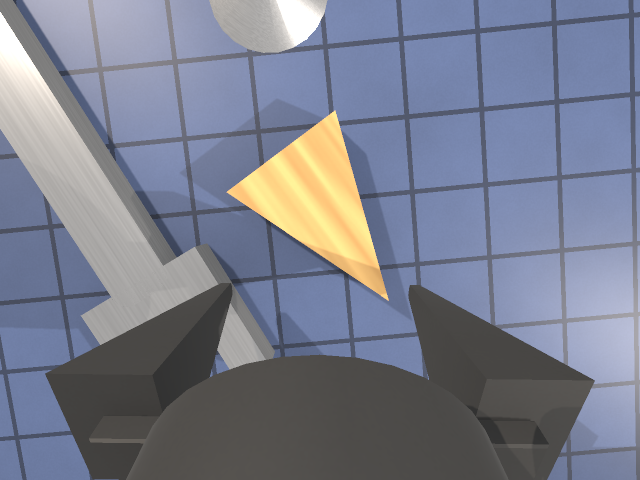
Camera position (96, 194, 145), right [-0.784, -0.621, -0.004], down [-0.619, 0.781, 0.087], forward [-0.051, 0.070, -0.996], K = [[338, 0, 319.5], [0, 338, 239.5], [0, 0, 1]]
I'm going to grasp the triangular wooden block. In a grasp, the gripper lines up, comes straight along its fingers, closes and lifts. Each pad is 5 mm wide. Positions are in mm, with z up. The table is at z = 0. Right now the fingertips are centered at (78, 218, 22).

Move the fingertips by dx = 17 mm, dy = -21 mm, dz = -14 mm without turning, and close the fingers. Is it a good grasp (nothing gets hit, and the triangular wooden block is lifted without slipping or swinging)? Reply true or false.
true
